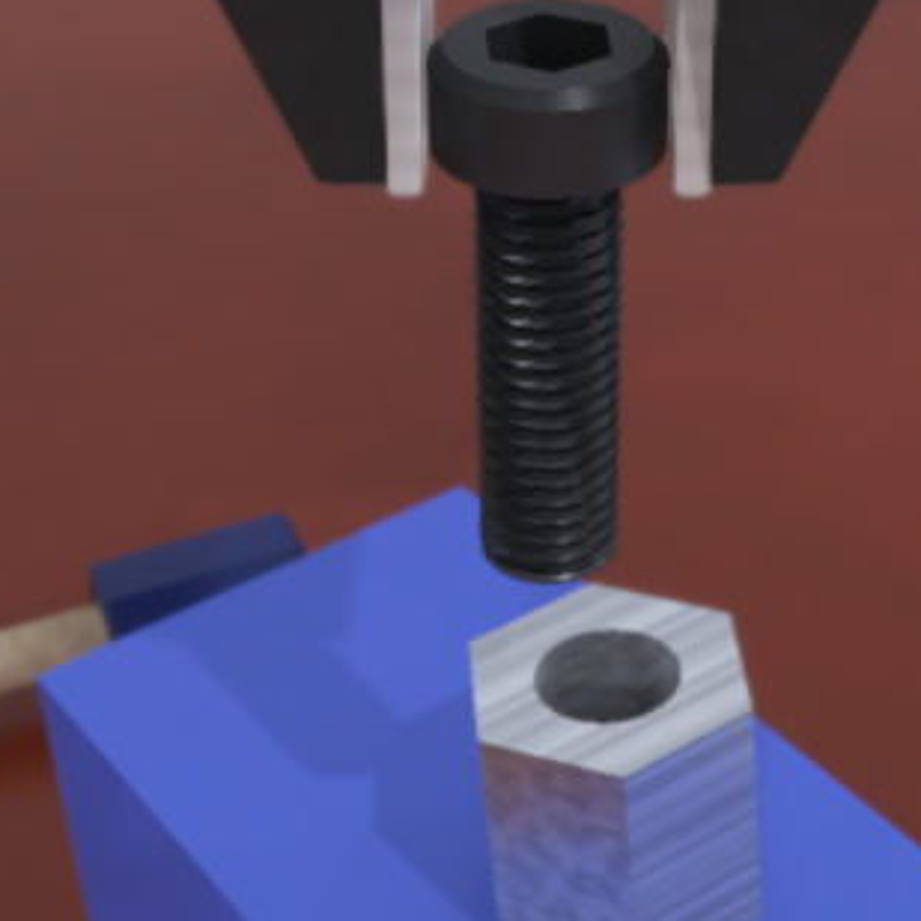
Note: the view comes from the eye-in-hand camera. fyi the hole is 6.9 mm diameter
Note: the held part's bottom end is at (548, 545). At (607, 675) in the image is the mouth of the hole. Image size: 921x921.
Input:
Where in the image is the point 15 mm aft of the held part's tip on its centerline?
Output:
(548, 239)

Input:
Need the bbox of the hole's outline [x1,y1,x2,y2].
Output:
[533, 629, 681, 723]

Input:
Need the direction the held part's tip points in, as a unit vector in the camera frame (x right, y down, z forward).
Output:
[0.00, 0.87, 0.49]

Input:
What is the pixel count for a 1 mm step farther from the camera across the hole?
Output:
13.7

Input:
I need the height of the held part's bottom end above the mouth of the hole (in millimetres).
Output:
10.8

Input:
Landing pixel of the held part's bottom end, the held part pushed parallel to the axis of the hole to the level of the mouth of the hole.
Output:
(566, 743)

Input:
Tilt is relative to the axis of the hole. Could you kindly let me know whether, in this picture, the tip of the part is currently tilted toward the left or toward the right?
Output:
The tip is tilted toward the left.

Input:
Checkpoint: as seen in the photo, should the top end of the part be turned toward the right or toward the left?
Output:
left

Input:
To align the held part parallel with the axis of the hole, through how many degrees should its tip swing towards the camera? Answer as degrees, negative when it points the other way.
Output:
1

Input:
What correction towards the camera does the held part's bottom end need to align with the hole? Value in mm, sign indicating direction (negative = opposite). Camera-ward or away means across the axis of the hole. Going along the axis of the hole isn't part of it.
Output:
-4.6

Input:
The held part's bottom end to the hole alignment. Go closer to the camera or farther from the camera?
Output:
Farther
